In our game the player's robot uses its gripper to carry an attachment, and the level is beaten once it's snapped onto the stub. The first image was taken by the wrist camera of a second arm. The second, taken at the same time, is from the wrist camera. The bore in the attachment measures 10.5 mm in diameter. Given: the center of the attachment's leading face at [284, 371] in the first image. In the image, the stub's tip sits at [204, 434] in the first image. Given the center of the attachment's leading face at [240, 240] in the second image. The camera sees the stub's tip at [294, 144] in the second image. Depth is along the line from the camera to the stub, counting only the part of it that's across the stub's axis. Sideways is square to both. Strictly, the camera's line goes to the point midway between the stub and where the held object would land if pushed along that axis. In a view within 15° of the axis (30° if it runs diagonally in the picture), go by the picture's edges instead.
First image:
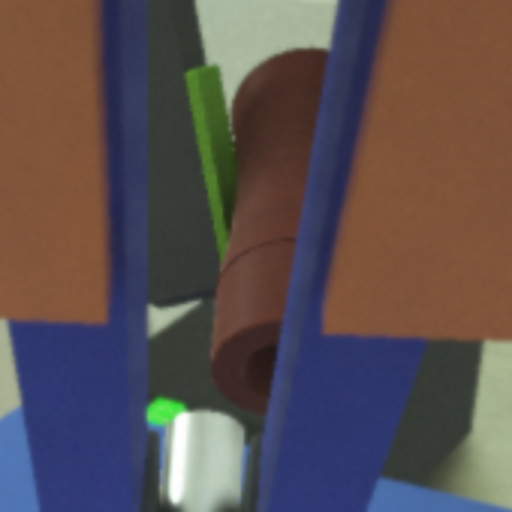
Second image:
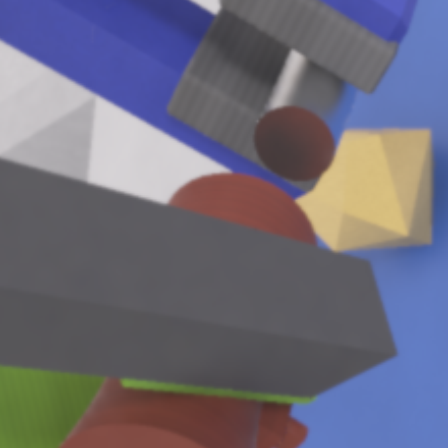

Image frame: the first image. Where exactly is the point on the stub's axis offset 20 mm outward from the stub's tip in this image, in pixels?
[216, 295]
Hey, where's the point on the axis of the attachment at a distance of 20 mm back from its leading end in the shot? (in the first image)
[293, 240]
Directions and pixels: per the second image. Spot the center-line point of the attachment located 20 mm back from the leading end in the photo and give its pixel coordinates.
[201, 351]
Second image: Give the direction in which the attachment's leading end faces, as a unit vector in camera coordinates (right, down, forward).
[0.12, -0.72, 0.68]
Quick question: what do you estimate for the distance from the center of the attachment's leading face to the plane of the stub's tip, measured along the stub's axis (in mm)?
9.0
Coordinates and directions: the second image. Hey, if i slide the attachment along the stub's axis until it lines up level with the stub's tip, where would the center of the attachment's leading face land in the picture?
[257, 198]
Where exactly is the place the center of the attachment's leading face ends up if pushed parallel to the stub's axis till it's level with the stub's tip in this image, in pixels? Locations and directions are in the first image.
[280, 436]
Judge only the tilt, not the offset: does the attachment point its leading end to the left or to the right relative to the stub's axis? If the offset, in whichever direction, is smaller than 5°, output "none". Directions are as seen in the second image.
none
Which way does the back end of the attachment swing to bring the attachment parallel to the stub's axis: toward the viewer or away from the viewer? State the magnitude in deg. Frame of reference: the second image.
1° toward
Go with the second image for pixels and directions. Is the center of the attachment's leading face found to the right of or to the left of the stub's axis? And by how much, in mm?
1.5 mm left
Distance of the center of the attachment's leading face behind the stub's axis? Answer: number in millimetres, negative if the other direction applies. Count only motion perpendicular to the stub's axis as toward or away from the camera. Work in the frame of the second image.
9.1
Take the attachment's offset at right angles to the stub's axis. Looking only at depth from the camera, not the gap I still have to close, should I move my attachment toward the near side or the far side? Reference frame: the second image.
Toward the near side.
